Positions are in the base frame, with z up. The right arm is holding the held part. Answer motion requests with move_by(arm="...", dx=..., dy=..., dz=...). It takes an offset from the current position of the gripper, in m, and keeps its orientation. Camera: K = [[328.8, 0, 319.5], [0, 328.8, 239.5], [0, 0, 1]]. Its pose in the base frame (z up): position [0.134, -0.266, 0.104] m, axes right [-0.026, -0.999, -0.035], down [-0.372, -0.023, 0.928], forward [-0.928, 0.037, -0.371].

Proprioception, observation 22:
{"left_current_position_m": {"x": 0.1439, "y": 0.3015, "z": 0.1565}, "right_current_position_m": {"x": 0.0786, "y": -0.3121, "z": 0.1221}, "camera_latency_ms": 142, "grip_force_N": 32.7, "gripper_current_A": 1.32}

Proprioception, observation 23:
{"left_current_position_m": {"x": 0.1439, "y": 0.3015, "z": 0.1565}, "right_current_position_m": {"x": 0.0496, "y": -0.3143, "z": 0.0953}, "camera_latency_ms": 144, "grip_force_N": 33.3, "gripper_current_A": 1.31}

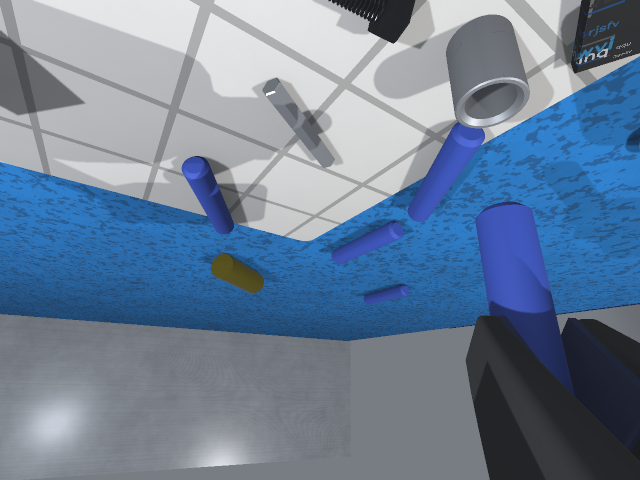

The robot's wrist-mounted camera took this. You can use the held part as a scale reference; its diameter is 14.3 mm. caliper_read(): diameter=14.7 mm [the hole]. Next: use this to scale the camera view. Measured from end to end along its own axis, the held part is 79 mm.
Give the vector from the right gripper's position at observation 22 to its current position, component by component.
{"x": -0.0290, "y": -0.0022, "z": -0.0268}
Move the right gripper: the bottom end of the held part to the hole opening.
move_by(arm="right", dx=0.0048, dy=-0.0001, dz=-0.0334)
